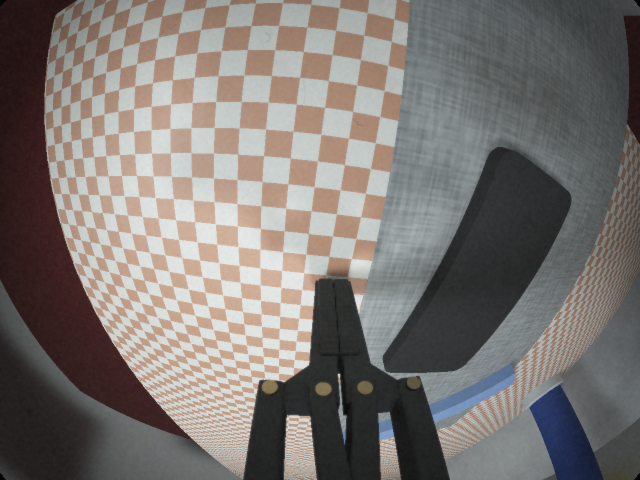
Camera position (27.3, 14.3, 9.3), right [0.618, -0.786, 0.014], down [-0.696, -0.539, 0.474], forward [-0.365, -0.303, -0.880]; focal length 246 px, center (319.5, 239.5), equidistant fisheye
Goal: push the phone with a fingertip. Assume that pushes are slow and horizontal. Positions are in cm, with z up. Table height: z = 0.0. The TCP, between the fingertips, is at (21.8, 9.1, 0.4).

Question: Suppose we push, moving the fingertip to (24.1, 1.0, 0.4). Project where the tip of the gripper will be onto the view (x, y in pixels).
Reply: (455, 324)

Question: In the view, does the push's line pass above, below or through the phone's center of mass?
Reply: Below it

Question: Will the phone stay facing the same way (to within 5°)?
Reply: No
